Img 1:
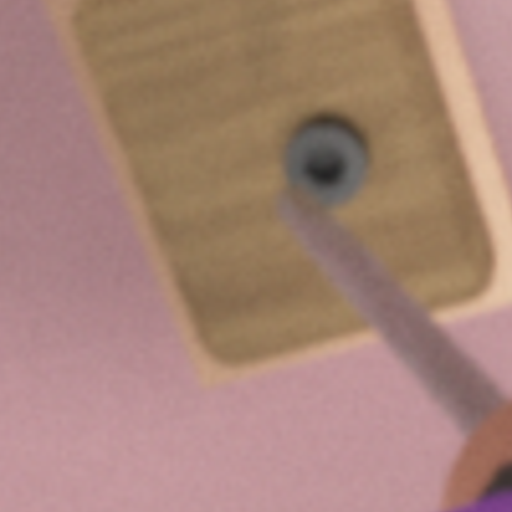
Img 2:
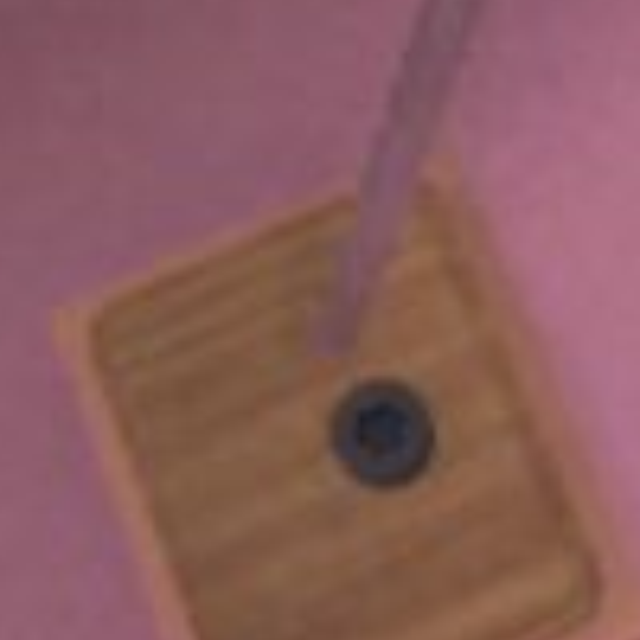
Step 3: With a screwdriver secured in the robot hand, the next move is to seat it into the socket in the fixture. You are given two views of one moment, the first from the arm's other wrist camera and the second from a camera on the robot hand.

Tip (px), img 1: (294, 203)
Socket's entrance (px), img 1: (324, 167)
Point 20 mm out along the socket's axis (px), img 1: (302, 244)
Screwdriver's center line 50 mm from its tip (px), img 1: (439, 364)
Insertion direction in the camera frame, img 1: [0.00, -0.47, 0.88]
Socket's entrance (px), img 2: (379, 428)
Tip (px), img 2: (333, 334)
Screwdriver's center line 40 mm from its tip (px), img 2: (428, 74)
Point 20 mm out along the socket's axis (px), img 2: (342, 369)
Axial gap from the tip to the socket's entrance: 18.3 mm
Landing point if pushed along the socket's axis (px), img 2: (367, 390)
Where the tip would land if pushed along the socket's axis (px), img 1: (316, 136)
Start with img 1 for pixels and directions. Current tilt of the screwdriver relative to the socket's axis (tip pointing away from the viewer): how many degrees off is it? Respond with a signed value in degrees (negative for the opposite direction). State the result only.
+12
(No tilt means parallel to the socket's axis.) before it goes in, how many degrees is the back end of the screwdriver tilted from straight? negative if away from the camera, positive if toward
+12°
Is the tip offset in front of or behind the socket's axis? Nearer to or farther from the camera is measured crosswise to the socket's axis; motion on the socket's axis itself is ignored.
In front
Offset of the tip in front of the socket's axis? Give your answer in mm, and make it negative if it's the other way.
+2.6
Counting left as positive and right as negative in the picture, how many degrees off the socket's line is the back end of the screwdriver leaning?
-13°
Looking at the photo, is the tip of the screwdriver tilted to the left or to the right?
To the left.
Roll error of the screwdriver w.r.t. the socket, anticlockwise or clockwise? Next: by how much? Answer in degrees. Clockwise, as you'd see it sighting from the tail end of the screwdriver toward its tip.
Unclear from this view: probably between 5° clockwise and 27° anticlockwise. I'd look again from closer, or from another side.
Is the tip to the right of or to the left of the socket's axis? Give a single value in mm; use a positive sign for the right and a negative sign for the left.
-1.5
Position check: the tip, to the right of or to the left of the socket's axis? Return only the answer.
Left
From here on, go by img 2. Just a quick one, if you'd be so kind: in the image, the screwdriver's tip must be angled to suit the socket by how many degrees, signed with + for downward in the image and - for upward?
-9°
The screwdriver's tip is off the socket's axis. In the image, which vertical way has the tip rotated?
Down
